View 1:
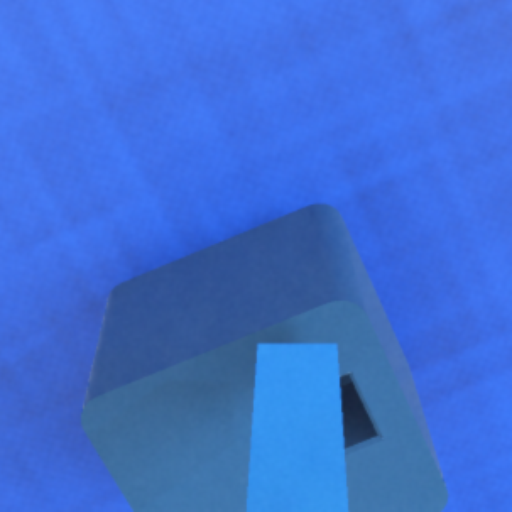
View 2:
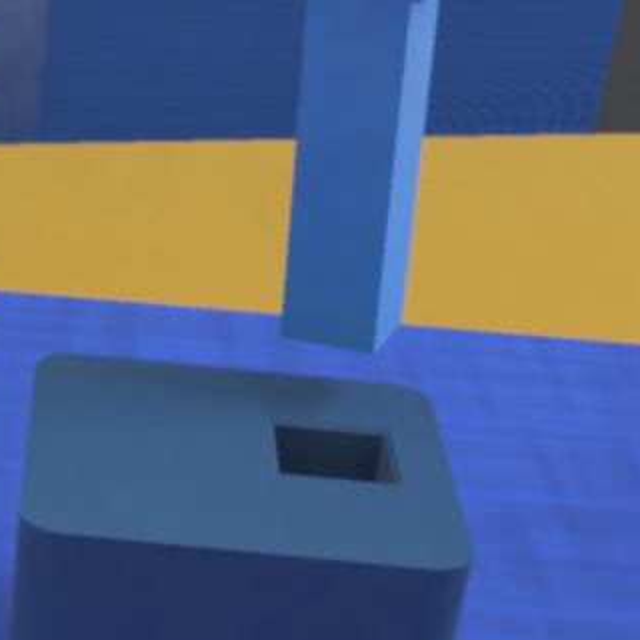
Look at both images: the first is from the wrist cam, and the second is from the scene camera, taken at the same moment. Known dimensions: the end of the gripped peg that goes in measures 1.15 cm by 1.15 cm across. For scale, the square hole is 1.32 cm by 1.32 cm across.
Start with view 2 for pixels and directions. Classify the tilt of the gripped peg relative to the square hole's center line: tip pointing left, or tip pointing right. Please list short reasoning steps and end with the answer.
Tip at (341, 329)
30 mm back along its center line: (365, 81)
If it were straight, that would be at (384, 83)
The difference has a component of 18.8 px left
At about 8.97 px/mm, that's 18.8 / 8.97 = 2.1 mm
Its back end leans asin(2.1 / 30) = 4° that way, so its tip points right
Answer: Right
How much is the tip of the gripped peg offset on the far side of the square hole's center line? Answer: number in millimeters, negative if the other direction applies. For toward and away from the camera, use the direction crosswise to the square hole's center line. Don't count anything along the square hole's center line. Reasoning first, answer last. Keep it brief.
View 2: tip at (341, 329), square hole at (333, 450)
View 1: tip at (297, 377), square hole at (326, 422)
Let g be the gap along the axis, d the offset away from view 2's camera, and s the offset to the right in view 2
s ≈ -1.6 mm
In view 2 it looks 14.4 mm out along the axis: 0.9 g + 0.44 d = 14.4
In view 1 it looks -6.9 mm out along the axis: 0.61 g - 0.79 d - 0.08 s = -6.9
Solving: g = 8.5 mm, d = 15.4 mm
Answer: 15.4
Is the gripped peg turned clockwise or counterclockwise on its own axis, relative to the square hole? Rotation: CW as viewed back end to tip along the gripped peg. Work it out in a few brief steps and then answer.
Across its tip, its midline runs from (295, 320) to (387, 337)
Matched to the square hole, that would run from (293, 327) to (389, 330)
So it's rolled about 23° clockwise
Answer: Clockwise
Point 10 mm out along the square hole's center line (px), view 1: (333, 464)
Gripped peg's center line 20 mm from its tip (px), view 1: (297, 471)
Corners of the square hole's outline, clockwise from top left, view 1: (273, 406), (349, 376), (378, 438), (304, 467)
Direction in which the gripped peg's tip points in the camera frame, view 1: [0.00, -0.34, 0.94]
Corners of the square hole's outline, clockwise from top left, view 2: (273, 419), (384, 430), (396, 482), (280, 470)
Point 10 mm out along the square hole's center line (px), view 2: (347, 371)
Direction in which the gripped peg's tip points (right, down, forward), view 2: [-0.01, 0.87, 0.49]
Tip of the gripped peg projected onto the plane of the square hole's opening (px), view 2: (330, 393)
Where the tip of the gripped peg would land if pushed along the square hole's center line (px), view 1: (293, 345)
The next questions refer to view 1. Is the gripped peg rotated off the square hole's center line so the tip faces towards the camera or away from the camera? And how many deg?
0°
